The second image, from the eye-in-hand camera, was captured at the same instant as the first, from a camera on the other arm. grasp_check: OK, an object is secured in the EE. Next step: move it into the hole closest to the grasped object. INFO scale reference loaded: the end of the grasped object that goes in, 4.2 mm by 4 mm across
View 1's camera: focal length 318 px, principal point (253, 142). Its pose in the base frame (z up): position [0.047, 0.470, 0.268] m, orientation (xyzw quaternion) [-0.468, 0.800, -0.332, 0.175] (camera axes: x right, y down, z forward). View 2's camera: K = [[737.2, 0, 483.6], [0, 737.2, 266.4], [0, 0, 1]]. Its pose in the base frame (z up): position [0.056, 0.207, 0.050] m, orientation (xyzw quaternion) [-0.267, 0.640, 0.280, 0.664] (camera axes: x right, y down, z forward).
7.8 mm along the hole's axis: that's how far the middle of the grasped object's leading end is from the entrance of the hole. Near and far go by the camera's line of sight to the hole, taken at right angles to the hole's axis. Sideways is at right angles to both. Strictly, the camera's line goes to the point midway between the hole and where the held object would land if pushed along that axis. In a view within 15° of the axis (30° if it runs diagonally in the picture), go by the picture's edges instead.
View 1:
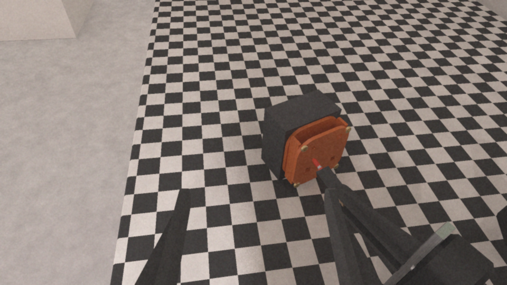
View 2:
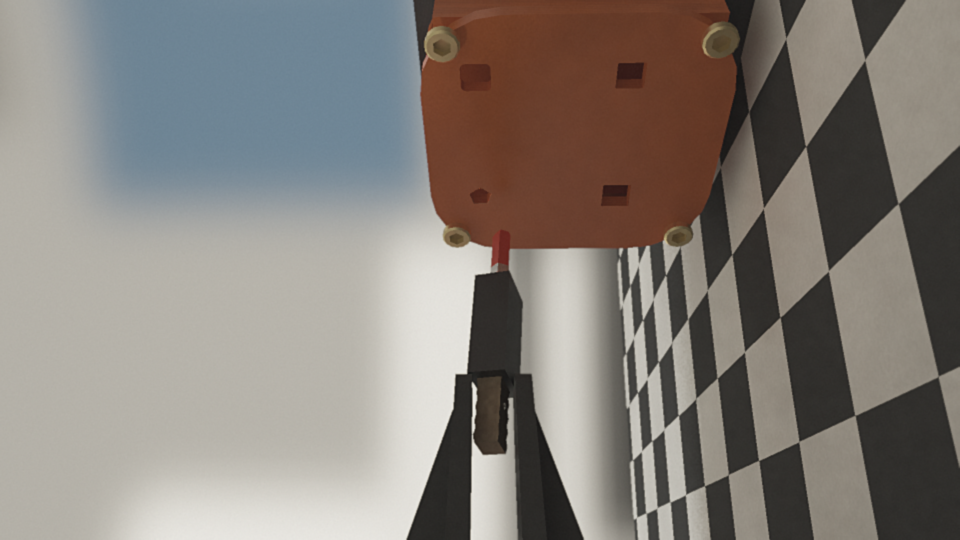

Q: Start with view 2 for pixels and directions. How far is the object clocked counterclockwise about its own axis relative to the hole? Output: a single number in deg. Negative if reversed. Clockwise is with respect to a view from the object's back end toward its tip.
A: +14
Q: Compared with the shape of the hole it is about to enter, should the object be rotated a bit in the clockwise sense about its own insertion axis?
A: Yes
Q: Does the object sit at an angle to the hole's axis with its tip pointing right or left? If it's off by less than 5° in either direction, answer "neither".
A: neither
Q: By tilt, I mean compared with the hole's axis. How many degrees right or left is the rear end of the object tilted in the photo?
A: 2° left.
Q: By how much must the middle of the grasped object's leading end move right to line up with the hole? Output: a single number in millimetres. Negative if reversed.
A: -5.3
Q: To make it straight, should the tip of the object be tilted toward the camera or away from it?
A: The tip should be tilted 8° away from the camera.
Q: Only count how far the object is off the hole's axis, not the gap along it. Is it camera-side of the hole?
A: No.
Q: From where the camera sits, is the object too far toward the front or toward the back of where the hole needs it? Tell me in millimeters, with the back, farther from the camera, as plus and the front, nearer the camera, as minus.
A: +4.3 mm
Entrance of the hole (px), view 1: (313, 148)
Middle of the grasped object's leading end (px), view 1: (313, 159)
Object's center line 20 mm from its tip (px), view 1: (325, 175)
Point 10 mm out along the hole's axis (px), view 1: (319, 155)
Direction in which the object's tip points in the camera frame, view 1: [-0.38, -0.64, 0.66]
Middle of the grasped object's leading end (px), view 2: (502, 233)
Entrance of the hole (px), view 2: (480, 196)
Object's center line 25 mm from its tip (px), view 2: (497, 326)
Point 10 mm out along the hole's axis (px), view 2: (479, 225)
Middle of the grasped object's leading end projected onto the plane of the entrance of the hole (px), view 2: (502, 211)
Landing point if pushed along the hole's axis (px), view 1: (308, 153)
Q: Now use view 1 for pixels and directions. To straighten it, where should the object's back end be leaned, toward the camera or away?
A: It should be leaned away from the camera.
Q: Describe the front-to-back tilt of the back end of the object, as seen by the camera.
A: Leaning toward the camera
